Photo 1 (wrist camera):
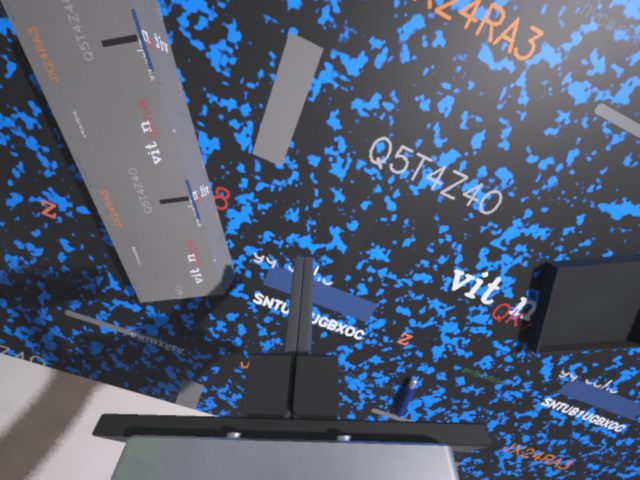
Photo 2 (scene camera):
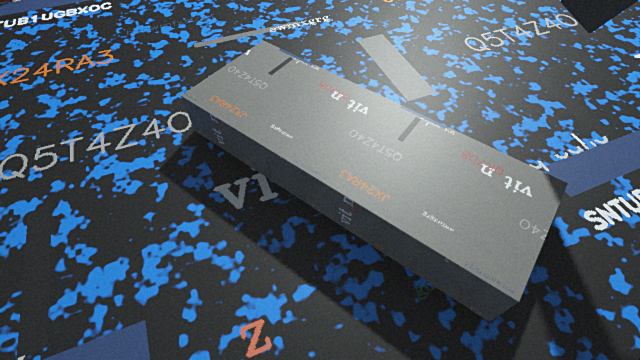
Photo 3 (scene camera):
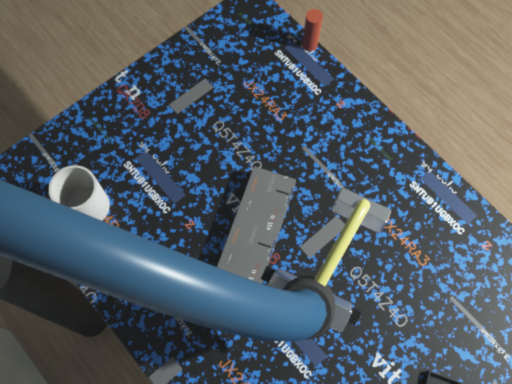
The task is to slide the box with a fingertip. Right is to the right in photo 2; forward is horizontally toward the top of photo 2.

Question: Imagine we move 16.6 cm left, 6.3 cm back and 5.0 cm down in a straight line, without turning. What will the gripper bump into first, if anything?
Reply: The box
